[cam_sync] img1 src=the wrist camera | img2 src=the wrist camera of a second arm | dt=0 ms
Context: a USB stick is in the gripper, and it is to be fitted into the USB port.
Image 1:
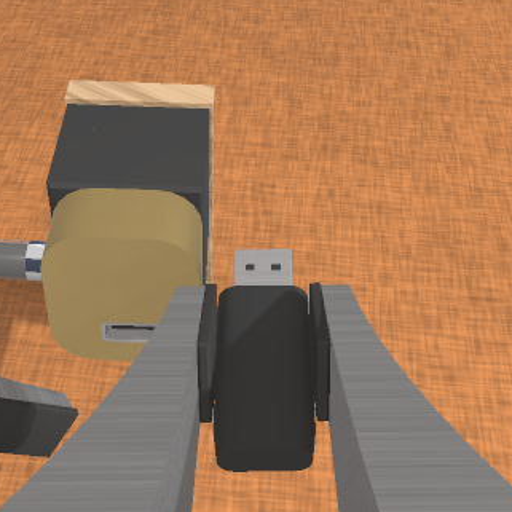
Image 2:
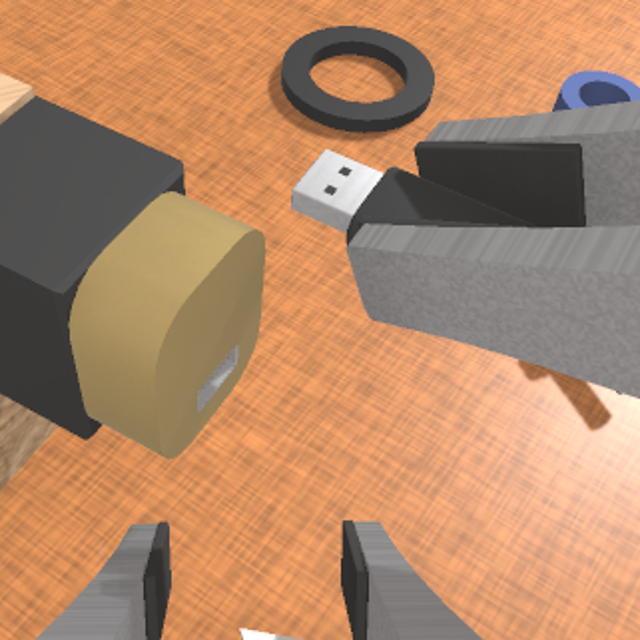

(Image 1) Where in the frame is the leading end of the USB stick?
(262, 256)

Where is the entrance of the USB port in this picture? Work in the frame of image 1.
(132, 332)

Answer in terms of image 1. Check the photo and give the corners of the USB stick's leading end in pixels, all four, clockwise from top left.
(234, 248), (291, 248), (291, 263), (234, 264)

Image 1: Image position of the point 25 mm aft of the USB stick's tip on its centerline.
(263, 345)

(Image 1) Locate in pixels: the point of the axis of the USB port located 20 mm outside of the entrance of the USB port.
(123, 402)

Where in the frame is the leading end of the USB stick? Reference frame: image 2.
(307, 178)

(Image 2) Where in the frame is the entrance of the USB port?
(217, 378)

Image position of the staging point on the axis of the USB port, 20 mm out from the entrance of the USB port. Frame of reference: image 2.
(313, 426)

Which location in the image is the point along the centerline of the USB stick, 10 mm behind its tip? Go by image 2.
(358, 200)

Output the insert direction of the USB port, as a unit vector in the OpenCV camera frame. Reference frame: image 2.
[-0.86, -0.46, 0.22]

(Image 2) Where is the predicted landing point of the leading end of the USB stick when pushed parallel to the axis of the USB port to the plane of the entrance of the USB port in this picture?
(306, 178)

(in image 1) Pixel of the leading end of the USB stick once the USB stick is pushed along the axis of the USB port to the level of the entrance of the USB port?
(262, 255)
